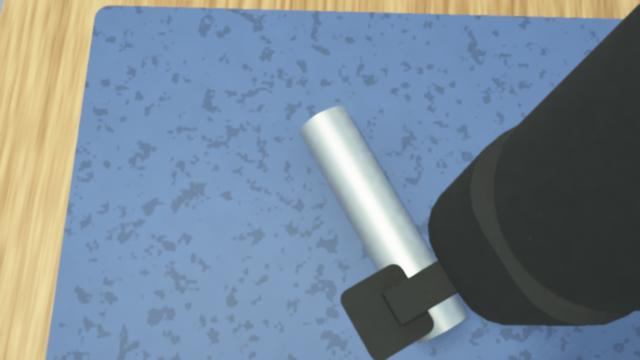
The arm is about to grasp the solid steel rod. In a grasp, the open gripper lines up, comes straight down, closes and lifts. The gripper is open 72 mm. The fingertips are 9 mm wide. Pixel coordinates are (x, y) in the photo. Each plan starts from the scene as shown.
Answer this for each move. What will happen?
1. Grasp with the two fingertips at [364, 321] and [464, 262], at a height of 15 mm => It swings in the fingers, since they grip too far from its center of mass.
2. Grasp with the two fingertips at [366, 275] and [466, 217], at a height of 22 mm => It slips out of the fingers as they lift.
